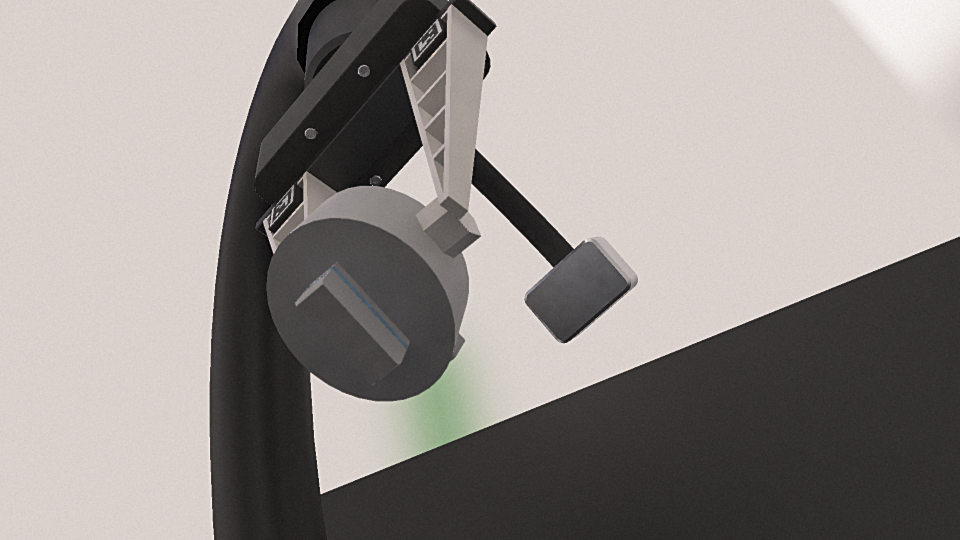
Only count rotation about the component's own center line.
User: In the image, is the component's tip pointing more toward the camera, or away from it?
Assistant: toward

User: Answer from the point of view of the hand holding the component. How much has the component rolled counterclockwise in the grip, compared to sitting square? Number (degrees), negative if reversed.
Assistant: 6.4

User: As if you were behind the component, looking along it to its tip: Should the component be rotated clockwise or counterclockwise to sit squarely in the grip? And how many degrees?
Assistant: clockwise, 6.4 degrees

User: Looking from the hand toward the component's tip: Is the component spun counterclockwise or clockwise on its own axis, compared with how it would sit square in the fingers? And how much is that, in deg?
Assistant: counterclockwise, 6.4 degrees

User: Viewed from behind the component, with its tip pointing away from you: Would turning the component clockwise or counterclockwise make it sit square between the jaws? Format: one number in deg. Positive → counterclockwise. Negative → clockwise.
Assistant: -6.4
